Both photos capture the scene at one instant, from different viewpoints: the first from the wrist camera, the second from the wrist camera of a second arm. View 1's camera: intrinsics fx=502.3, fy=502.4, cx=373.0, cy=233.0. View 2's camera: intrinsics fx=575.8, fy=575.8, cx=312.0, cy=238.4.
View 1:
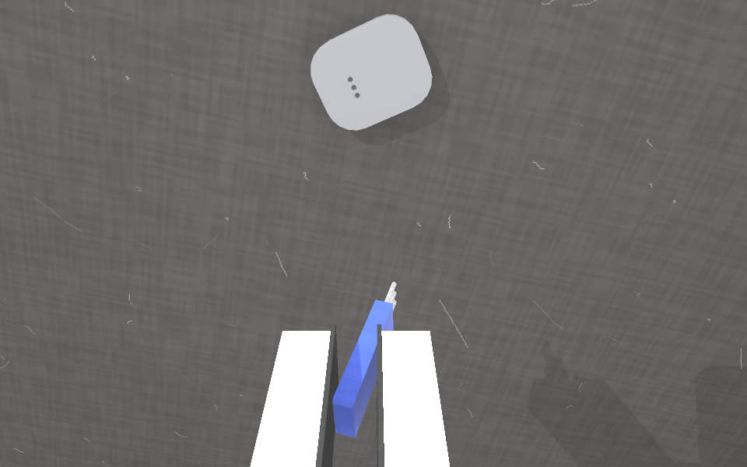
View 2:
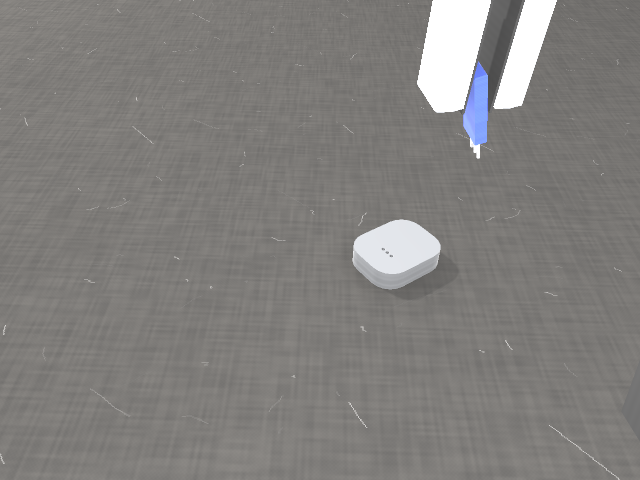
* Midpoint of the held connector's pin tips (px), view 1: (394, 292)
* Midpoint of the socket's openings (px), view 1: (353, 87)
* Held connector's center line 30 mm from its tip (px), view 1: (346, 414)
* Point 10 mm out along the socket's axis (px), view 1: (351, 94)
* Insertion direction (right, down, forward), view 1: [0.03, -0.44, 0.90]
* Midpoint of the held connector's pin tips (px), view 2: (475, 151)
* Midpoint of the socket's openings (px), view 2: (387, 252)
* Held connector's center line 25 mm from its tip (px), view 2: (475, 86)
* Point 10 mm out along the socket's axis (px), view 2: (389, 233)
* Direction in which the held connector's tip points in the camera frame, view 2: [0.22, 0.58, 0.79]
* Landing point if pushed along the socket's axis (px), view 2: (441, 302)
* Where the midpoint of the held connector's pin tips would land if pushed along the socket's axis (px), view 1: (392, 184)
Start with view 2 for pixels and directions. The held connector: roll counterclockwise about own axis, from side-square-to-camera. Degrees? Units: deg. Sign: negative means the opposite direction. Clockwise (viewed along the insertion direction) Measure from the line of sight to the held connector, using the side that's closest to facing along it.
21
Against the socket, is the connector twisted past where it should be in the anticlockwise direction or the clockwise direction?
clockwise
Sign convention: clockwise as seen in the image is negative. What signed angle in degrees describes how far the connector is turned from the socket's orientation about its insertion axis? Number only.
-24
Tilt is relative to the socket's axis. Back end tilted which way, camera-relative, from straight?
Toward the camera.
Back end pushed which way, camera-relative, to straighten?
Away from the camera.
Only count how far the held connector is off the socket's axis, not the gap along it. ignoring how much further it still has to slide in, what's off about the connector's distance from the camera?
it's too close
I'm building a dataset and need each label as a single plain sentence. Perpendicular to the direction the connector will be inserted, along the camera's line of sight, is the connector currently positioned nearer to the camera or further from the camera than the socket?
It is positioned nearer to the camera.
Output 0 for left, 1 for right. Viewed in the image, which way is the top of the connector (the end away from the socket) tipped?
0
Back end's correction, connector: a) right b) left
a
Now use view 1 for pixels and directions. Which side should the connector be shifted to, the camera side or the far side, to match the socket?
The camera side, 29.3 mm.
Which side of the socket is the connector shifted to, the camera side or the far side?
The far side, 29.3 mm.
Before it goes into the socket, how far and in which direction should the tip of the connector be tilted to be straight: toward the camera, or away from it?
12° away from the camera
